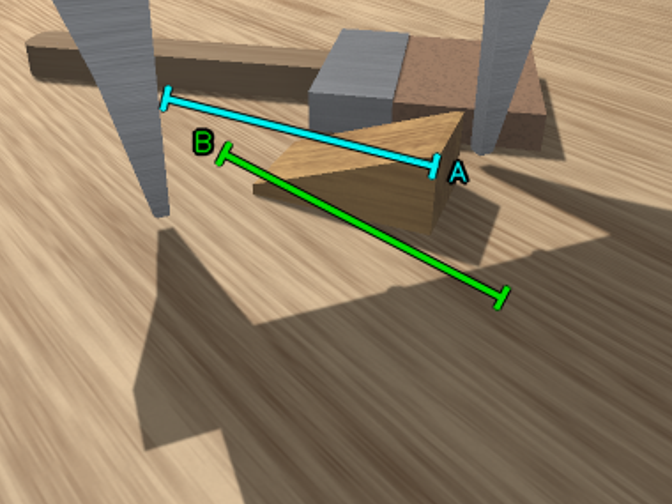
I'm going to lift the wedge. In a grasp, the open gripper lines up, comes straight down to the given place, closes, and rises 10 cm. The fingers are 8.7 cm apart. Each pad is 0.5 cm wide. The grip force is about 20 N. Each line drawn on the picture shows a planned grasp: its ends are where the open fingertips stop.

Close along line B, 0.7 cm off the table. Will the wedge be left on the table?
Yes.
